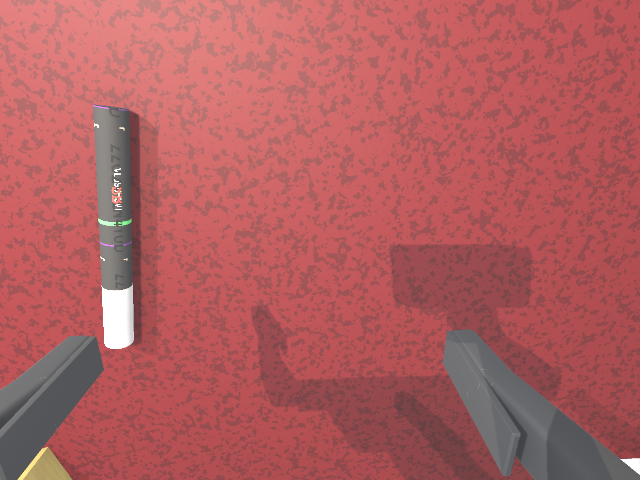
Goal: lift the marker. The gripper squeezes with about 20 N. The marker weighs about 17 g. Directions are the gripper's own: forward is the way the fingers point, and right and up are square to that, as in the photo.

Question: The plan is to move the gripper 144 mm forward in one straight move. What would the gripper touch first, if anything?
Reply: The table
